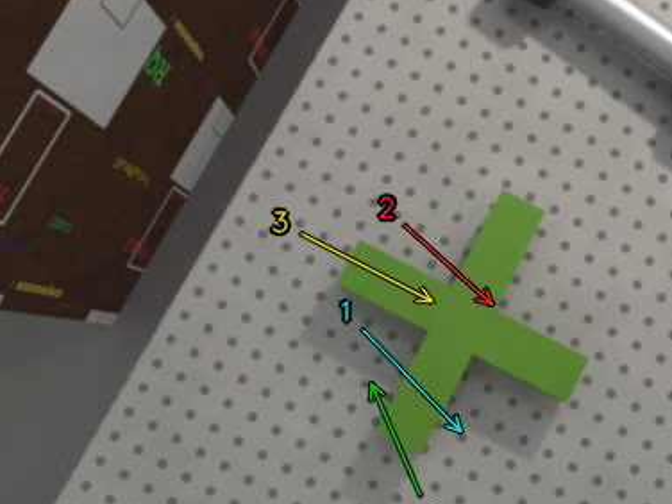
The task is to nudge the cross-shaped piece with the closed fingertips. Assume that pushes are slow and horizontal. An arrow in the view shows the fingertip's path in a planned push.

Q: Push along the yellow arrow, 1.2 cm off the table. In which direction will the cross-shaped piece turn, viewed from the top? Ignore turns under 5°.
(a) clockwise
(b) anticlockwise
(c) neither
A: c
